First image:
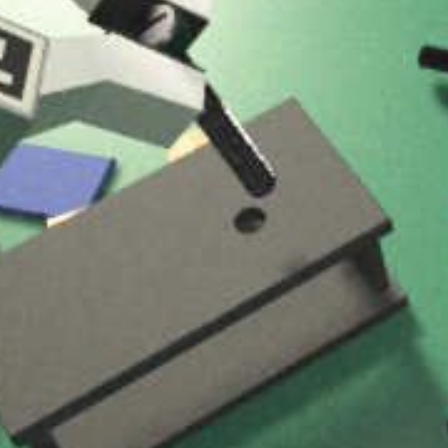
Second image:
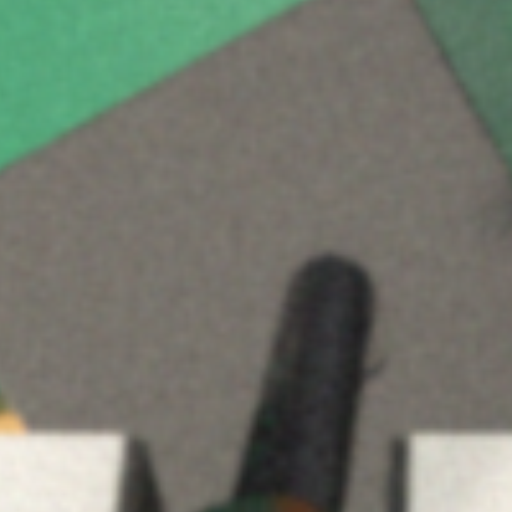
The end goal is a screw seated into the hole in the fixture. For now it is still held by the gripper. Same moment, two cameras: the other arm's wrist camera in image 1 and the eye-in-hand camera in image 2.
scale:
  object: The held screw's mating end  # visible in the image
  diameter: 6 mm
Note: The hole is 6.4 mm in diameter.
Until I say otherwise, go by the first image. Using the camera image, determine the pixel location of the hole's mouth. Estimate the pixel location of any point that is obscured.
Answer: (250, 220)
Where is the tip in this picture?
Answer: (263, 186)
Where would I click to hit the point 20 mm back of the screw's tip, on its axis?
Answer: (213, 118)
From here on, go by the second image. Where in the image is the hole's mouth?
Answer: (347, 339)
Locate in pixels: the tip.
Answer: (332, 294)
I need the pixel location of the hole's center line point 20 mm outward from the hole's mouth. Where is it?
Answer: (347, 386)
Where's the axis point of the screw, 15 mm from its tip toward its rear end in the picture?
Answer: (312, 388)
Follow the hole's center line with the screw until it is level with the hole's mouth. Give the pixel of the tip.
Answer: (333, 279)
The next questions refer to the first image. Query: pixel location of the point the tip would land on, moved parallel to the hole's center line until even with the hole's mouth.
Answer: (272, 213)
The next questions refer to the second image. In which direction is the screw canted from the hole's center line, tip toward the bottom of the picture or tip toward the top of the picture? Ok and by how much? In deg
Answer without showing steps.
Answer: 15° up
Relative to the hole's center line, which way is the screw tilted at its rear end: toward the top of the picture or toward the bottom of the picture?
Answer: Down
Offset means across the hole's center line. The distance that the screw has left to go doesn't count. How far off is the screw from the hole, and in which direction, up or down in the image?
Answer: 4.3 mm up
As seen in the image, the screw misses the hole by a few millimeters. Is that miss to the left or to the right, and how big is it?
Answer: To the left, 1.0 mm
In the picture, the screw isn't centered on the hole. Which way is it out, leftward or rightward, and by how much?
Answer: Leftward, 1.0 mm
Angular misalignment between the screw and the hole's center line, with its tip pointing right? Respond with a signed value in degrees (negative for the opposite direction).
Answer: +4
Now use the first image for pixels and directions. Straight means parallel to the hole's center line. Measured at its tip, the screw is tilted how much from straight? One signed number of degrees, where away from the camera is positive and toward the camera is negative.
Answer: -8°
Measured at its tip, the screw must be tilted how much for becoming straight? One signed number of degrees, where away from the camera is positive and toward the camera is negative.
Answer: +8°
